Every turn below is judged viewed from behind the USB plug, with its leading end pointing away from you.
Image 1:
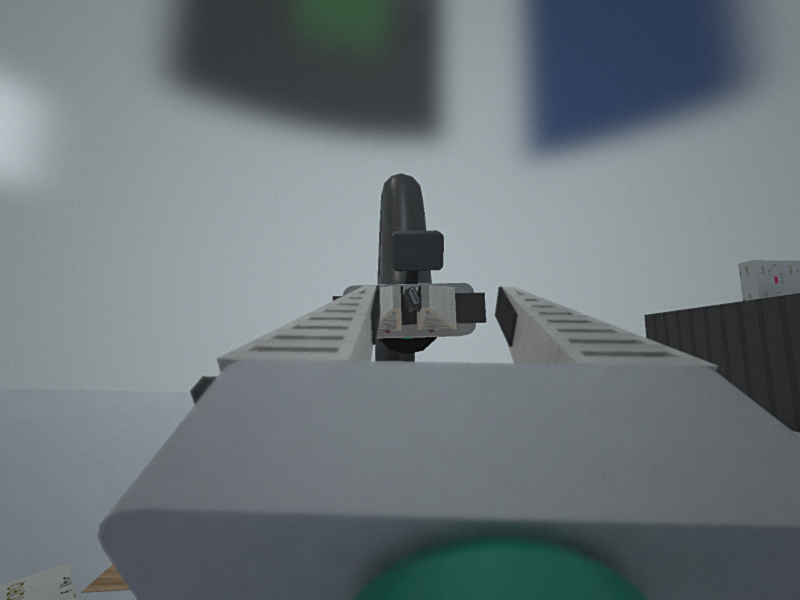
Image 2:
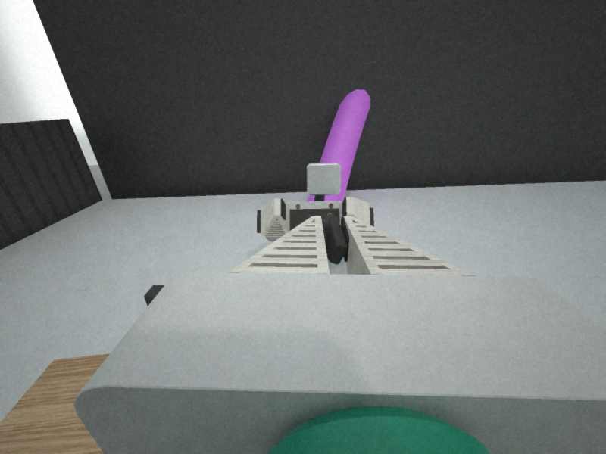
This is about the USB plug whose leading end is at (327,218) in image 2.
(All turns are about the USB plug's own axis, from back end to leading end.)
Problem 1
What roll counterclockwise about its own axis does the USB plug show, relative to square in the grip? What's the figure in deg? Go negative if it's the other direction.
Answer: -23
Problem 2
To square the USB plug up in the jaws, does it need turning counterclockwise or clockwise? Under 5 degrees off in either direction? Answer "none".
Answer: Counterclockwise
